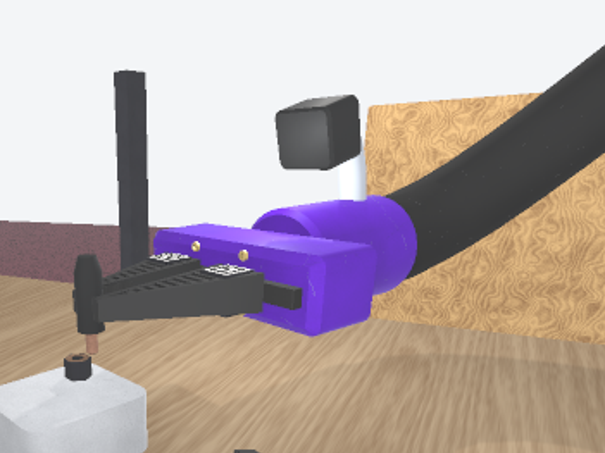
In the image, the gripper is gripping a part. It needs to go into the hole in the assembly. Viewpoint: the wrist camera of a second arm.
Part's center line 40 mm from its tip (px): (87, 266)
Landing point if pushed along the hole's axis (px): (92, 356)
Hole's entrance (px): (77, 357)
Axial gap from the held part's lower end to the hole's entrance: 2 mm
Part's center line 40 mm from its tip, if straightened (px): (87, 266)
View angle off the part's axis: 70 degrees
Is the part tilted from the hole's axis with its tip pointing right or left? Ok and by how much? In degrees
0 degrees
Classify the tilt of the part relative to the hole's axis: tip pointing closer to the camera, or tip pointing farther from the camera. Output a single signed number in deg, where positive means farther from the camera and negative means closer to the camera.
0
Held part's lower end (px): (92, 353)
